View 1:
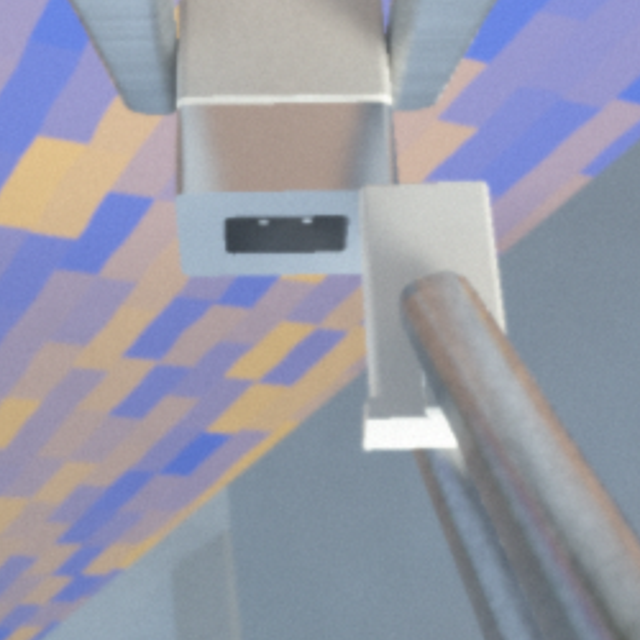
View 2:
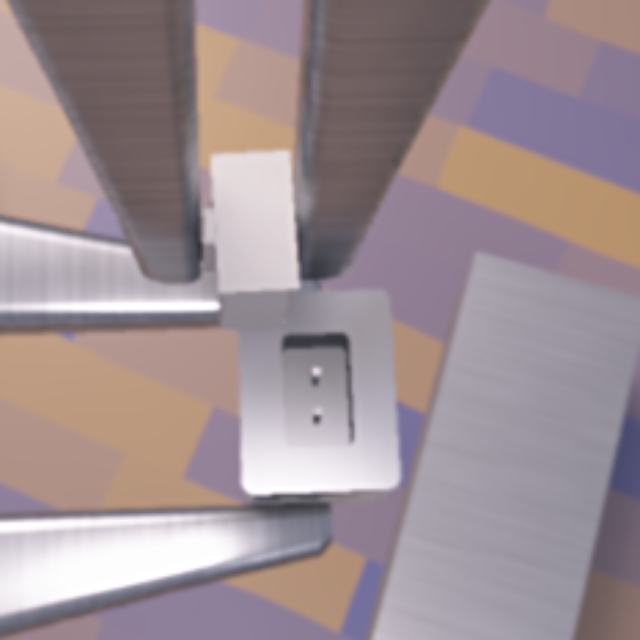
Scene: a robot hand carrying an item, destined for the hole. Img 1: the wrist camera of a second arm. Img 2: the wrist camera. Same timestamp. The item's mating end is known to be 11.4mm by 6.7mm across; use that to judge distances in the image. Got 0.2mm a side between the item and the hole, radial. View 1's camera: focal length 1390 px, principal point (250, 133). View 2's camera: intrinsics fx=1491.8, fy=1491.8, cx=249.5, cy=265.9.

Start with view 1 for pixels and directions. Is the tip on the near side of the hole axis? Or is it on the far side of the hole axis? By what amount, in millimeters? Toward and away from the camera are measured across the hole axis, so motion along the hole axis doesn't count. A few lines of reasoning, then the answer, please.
Tip at (420, 199), hole at (286, 235)
Gap along the axis ≈ 0.3 mm
Pushed straight in, it lands at (420, 196)
Its miss has a component of 30.2 px to the near side
Scale that way ≈ 5.42 px/mm
Offset = 30.2 / 5.42 = 5.6 mm
Answer: Near side, 5.6 mm
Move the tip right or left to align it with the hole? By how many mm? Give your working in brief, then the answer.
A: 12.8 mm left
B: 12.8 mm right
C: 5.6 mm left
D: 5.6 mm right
Tip at (420, 199), hole at (286, 235)
Gap along the axis ≈ 0.3 mm
Pushed straight in, it lands at (420, 196)
Its miss has a component of 136.6 px right
Scale that way ≈ 10.69 px/mm
Offset = 136.6 / 10.69 = 12.8 mm
Answer: A
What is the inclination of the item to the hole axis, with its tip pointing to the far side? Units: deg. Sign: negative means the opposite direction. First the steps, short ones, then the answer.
If it were straight, the item would be seen about 59° from end-on
It's seen about 62° from end-on
Its back end leans 62 - 59 = 3° to the far side, so its tip points to the near side
Answer: -3
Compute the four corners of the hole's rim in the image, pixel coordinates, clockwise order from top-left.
(223, 217), (350, 215), (345, 252), (225, 254)
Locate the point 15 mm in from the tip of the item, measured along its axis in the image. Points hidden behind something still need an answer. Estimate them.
(435, 352)
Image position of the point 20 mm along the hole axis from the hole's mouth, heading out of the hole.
(293, 433)
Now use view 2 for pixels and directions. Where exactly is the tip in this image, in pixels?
(248, 276)
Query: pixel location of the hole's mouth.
(317, 389)
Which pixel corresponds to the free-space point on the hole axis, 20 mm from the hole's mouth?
(322, 357)
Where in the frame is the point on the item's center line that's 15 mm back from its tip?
(252, 240)
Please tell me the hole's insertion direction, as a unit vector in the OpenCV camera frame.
[0.02, 0.23, 0.97]
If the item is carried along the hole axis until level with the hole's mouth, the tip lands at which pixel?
(248, 276)
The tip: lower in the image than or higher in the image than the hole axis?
Higher
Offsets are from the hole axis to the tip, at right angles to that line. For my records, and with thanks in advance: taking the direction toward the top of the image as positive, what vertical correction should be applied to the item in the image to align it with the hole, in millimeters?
-12.0 mm
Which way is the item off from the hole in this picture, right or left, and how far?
Left, 7.1 mm
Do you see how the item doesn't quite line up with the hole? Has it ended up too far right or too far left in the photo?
It's ended up too far left.
